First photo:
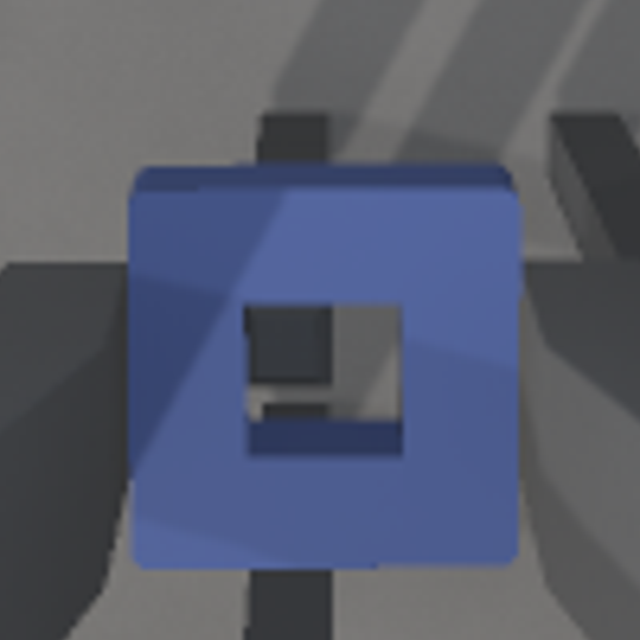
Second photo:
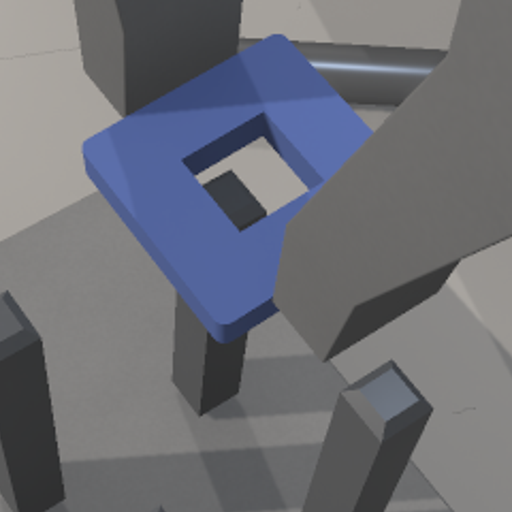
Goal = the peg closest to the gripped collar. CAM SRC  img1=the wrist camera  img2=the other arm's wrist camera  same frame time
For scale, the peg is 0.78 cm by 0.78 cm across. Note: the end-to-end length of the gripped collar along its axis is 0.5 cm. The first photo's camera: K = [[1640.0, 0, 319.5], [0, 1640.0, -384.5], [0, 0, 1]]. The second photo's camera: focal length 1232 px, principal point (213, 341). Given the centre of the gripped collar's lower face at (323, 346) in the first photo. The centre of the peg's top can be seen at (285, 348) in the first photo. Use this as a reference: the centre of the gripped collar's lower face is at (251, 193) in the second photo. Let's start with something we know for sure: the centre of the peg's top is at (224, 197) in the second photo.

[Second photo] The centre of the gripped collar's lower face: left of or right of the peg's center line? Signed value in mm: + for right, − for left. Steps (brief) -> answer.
Leading end at (251, 193), peg at (224, 197)
Gap along the axis ≈ 3.3 mm
Pushed straight on, it lands at (249, 209)
Its miss has a component of 26.1 px right
Scale that way ≈ 8.06 px/mm
Offset = 26.1 / 8.06 = 3.2 mm
Answer: 3.2
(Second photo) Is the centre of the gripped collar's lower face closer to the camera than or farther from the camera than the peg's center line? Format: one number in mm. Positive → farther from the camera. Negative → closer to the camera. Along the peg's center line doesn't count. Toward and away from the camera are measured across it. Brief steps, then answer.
The second photo: leading end at (251, 193), peg at (224, 197)
The first photo: leading end at (323, 346), peg at (285, 348)
Let g be the gap along the axis, d the offset away from the second photo's camera, and s the offset to the right in the second photo
s ≈ 3.2 mm
In the second photo it looks 0.7 mm out along the axis: 0.58 g + 0.82 d - 0.01 s = 0.7
In the first photo it looks -0.3 mm out along the axis: 0.4 g - 0.56 d - 0.73 s = -0.3
Solving: g = 3.2 mm, d = -1.4 mm
Answer: -1.4
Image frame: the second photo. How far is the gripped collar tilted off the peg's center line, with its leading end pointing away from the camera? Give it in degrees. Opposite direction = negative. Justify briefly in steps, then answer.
Leading end at (251, 193)
10 mm back along its center line: (253, 146)
If it were straight, that would be at (258, 143)
The difference has a component of 4.0 px closer to the camera
At about 7.0 px/mm, that's 4.0 / 7.0 = 0.6 mm
Its tail end leans asin(0.6 / 10) = 3° that way, so its leading end points farther from the camera
Answer: 3
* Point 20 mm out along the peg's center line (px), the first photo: (278, 472)
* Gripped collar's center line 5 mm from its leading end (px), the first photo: (324, 379)
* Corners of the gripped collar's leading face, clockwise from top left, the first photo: (133, 164), (512, 161), (510, 525), (137, 529)
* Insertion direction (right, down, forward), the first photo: [0.00, 0.01, 1.00]
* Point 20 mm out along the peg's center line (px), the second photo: (235, 92)
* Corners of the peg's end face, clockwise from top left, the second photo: (196, 192), (229, 175), (252, 202), (219, 220)
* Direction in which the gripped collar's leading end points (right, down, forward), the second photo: [0.01, 0.43, 0.90]
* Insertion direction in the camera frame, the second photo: [-0.05, 0.48, 0.88]
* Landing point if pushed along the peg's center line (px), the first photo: (323, 328)
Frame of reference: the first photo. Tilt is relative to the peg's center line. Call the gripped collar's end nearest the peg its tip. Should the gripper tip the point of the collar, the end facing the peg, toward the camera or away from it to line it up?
Away from it
